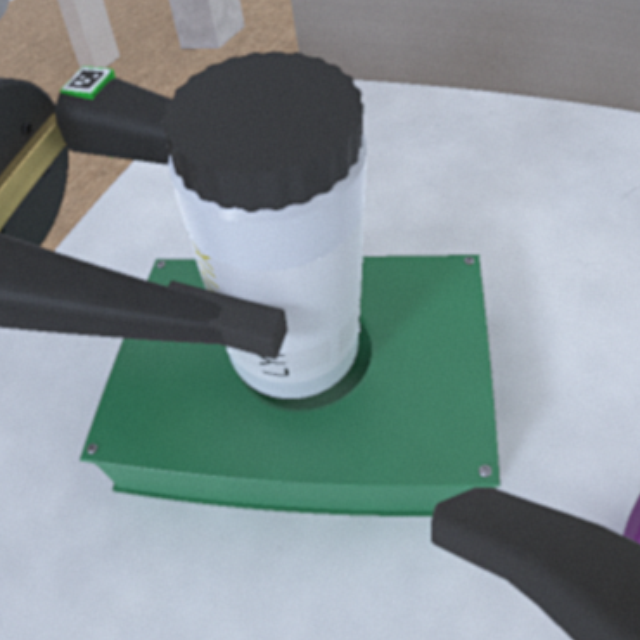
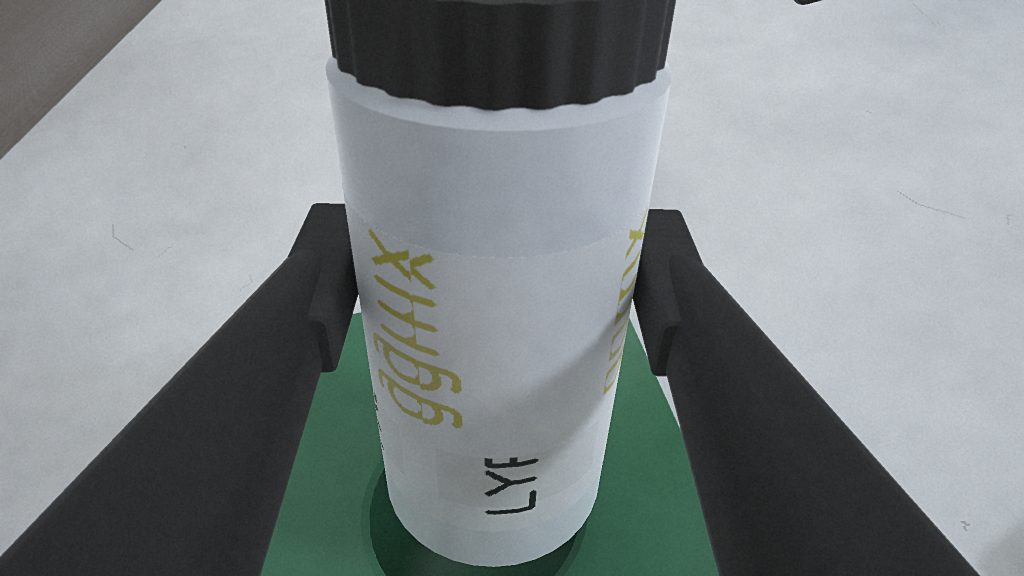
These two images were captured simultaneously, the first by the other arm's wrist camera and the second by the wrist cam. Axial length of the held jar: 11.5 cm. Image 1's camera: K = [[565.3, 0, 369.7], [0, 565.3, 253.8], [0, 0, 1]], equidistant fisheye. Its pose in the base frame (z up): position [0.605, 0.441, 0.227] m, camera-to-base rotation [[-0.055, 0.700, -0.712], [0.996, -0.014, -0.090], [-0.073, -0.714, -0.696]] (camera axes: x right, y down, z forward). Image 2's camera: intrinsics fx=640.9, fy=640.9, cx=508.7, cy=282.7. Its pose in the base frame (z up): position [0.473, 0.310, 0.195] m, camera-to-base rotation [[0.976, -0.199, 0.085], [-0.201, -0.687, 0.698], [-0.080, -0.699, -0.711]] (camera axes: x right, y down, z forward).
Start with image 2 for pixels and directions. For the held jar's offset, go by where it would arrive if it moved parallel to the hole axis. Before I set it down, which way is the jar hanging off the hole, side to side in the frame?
Right

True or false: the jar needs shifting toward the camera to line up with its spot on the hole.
False

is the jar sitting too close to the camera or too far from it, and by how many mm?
too close to the camera, 2 mm

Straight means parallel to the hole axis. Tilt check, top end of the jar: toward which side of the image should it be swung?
Left

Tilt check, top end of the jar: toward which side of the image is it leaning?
Right

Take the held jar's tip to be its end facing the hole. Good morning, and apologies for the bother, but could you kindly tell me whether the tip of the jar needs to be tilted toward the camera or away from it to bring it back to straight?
Away
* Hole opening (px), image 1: [305, 351]
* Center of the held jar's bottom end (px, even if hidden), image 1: [293, 340]
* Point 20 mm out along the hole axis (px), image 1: [297, 321]
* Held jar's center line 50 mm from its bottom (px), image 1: [282, 265]
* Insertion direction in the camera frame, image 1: [0.07, 0.71, 0.70]
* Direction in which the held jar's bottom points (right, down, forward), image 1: [-0.04, 0.61, 0.79]
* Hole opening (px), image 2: [474, 500]
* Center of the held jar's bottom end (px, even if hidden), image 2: [493, 471]
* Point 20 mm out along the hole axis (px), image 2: [464, 462]
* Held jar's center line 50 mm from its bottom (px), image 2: [495, 316]
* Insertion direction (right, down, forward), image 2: [0.08, 0.70, 0.71]
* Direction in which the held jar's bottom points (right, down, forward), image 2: [-0.02, 0.80, 0.60]
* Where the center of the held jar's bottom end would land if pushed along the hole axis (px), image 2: [499, 500]
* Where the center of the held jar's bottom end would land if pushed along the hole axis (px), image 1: [299, 363]

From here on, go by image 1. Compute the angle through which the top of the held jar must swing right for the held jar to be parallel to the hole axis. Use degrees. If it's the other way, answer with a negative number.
-4

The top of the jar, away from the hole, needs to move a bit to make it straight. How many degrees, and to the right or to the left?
4° to the left
